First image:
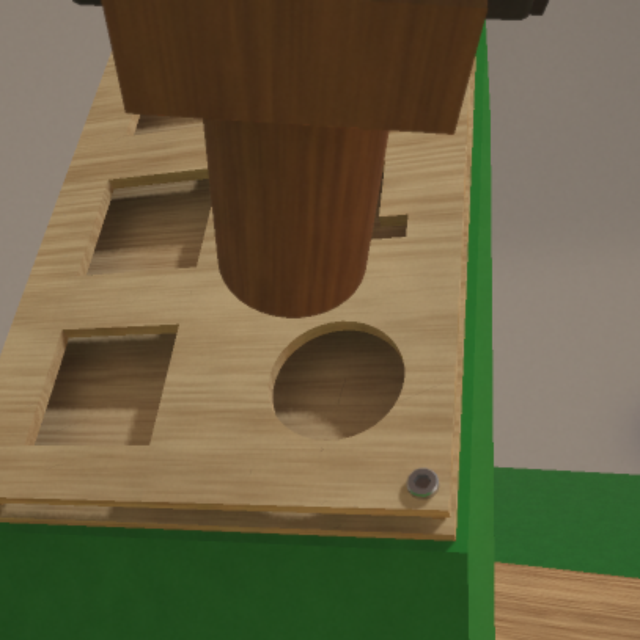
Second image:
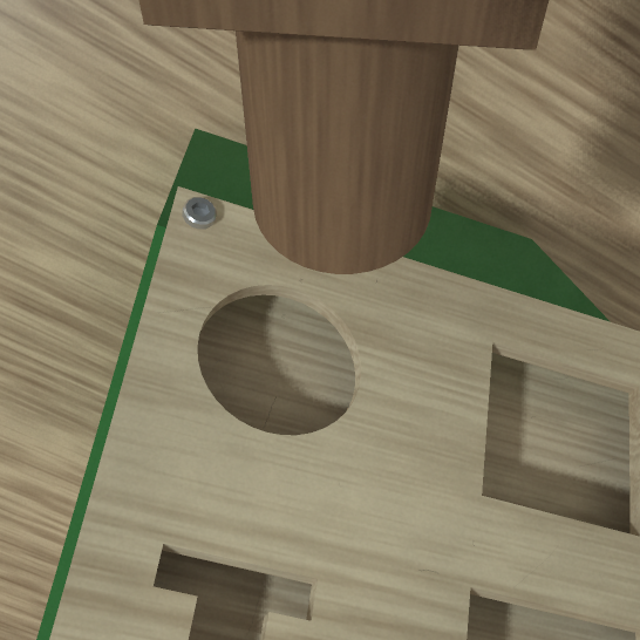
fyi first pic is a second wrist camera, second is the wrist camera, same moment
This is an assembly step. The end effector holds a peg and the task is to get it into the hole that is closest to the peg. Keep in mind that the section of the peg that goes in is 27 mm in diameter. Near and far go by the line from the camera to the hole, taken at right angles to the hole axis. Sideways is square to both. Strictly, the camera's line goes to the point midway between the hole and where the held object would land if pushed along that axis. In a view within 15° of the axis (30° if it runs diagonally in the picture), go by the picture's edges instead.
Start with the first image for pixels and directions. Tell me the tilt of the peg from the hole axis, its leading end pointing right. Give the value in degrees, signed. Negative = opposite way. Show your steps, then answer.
Leading end at [292, 264]
30 mm back along its center line: [296, 132]
If it were straight, that would be at [239, 133]
The difference has a component of 53.1 px right
At about 6.8 px/mm, that's 53.1 / 6.8 = 7.8 mm
Its back end leans asin(7.8 / 30) = 15° that way, so its leading end points left
=> -15

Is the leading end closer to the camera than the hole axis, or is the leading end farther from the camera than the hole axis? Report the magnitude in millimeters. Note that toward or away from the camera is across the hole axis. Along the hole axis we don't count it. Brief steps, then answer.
The first image: leading end at [292, 264], hole at [334, 378]
The second image: leading end at [342, 209], hole at [281, 357]
Let g be the gap along the axis, d the offset away from the first image's camera, and s the offset to the right in the first image
s ≈ 0.8 mm
In the first image it looks 22.3 mm out along the axis: 0.56 g + 0.83 d = 22.3
In the second image it looks 24.3 mm out along the axis: 0.52 g - 0.66 d - 0.54 s = 24.3
Solving: g = 44.0 mm, d = -2.8 mm
=> 2.8 mm closer

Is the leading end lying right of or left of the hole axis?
right

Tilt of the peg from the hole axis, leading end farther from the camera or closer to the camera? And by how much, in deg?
7° farther
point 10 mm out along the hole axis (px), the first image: [325, 355]
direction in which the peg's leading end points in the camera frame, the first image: [-0.02, 0.45, 0.89]
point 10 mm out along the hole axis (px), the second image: [294, 332]
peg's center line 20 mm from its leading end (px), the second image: [345, 111]
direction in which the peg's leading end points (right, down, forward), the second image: [-0.02, 0.45, 0.89]
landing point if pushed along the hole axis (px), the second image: [274, 344]
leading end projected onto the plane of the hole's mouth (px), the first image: [341, 386]
